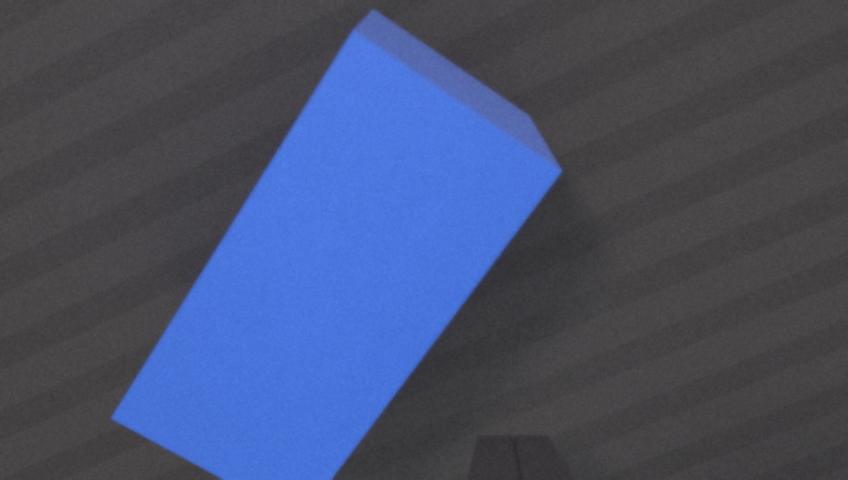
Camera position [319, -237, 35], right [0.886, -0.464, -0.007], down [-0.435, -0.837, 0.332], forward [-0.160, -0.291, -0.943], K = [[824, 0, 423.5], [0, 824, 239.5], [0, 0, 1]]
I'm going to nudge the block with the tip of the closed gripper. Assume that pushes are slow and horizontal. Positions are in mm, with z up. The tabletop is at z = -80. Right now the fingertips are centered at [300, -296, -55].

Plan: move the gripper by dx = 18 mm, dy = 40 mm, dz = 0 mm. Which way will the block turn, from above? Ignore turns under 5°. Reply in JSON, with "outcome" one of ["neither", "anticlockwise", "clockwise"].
{"outcome": "anticlockwise"}

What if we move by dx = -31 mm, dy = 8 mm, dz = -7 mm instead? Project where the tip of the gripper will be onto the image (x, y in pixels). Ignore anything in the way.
[279, 470]

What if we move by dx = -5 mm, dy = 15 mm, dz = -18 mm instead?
[427, 318]

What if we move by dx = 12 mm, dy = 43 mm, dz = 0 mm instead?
[440, 112]
